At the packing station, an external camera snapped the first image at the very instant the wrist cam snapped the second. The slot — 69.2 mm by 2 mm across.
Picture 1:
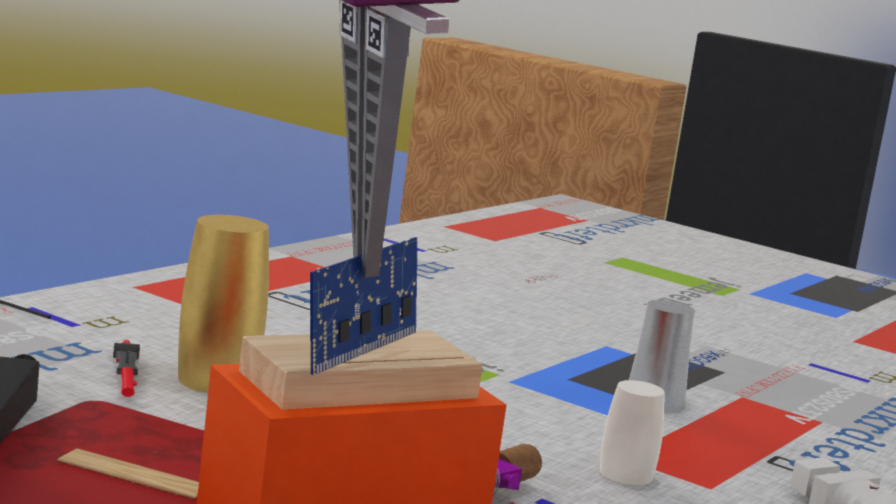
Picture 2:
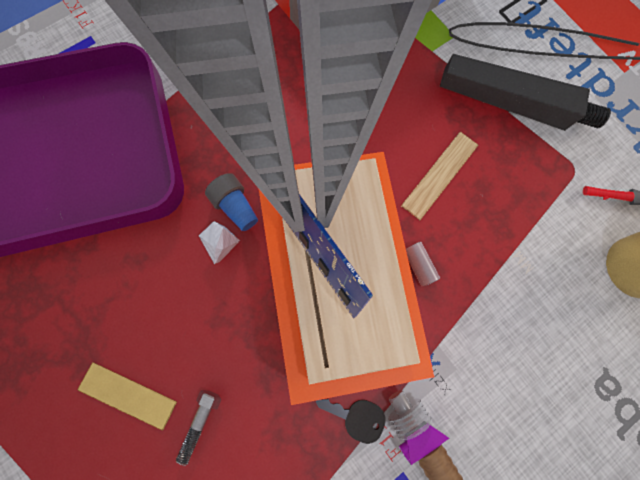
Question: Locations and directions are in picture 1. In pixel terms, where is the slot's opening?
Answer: [395, 360]
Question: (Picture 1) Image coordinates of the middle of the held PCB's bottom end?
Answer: [365, 352]
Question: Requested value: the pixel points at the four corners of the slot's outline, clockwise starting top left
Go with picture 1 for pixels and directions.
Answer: [324, 362], [460, 357], [462, 358], [326, 364]
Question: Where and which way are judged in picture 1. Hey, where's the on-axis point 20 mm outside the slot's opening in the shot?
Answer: [401, 316]
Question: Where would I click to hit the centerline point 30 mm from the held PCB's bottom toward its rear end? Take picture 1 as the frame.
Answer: [365, 286]
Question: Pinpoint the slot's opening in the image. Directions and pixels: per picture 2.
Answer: [313, 286]
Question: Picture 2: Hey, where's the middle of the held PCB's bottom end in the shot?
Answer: [308, 252]
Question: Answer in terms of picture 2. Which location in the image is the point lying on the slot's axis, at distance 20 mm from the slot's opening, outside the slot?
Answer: [314, 281]
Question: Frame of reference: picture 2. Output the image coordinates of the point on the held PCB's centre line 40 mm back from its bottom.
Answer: [309, 216]
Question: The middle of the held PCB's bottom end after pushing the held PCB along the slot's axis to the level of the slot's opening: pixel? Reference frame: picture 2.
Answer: [308, 253]
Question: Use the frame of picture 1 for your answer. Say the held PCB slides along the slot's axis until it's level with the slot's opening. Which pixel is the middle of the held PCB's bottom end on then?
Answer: [364, 361]
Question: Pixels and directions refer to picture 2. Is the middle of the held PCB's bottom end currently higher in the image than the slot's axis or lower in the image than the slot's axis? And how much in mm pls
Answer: higher, 14.8 mm
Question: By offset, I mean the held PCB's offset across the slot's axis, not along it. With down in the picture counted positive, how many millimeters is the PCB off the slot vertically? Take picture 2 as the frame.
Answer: -14.8 mm
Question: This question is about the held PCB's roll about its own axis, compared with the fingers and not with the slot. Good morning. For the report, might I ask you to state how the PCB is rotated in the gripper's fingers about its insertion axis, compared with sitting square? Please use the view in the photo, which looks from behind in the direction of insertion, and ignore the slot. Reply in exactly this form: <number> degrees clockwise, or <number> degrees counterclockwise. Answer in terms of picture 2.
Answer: 27 degrees counterclockwise
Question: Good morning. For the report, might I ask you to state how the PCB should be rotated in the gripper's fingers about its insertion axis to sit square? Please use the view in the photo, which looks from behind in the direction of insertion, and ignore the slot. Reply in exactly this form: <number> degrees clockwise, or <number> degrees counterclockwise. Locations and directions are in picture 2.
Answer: 27 degrees clockwise
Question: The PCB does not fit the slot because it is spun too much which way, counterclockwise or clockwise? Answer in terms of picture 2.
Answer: counterclockwise
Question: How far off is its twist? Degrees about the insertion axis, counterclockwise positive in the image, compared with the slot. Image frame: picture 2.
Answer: +24
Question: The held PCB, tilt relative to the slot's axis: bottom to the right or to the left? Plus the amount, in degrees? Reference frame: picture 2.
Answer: right, 1°
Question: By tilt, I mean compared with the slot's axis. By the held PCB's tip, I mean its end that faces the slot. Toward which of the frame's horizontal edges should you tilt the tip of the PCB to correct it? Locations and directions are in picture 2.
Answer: Toward the top edge
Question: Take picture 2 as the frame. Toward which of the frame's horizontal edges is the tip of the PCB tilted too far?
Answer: Toward the bottom edge
